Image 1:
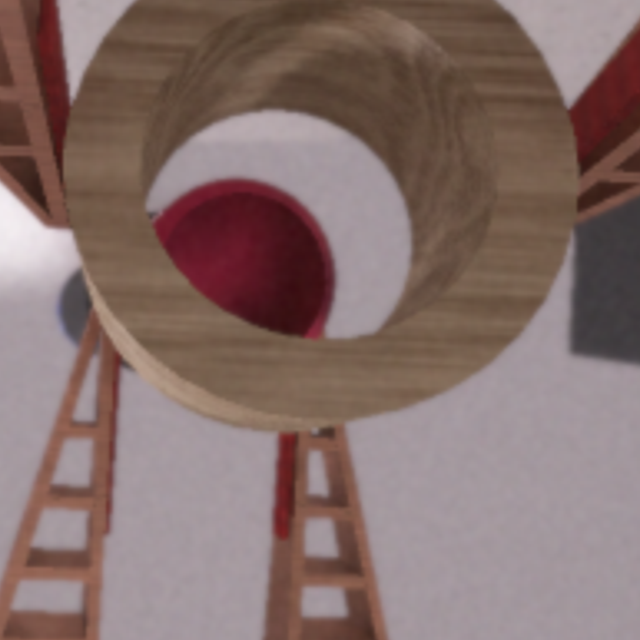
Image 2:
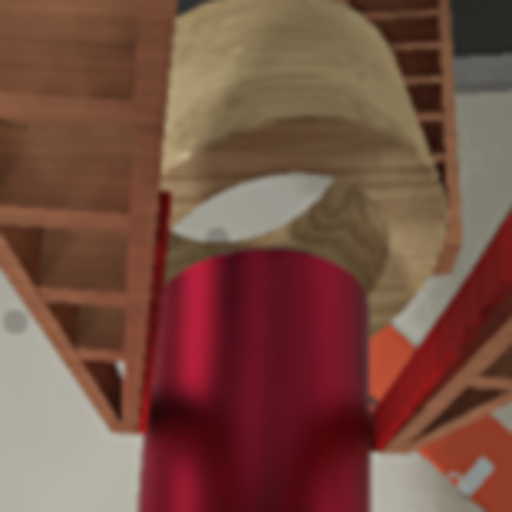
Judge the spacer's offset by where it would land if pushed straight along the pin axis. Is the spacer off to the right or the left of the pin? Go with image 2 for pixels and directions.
It's off to the right.
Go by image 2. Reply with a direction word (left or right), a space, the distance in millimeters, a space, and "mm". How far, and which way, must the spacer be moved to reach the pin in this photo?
left 0.8 mm
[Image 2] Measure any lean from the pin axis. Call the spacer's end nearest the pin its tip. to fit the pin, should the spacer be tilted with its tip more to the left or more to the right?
left
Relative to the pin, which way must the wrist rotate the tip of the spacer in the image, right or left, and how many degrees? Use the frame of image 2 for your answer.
Left, 10 degrees
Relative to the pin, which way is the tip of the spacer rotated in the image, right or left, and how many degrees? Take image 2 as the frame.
Right, 10 degrees
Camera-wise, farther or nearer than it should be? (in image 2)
Farther
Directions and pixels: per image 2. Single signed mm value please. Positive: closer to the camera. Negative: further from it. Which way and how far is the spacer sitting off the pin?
-4.1
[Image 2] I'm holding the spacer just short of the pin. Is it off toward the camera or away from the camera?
It's off away from the camera.
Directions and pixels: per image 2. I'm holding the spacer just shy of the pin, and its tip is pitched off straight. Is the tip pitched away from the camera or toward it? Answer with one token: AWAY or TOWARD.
TOWARD
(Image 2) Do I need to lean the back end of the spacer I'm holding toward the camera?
Yes.
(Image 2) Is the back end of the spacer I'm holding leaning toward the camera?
No.
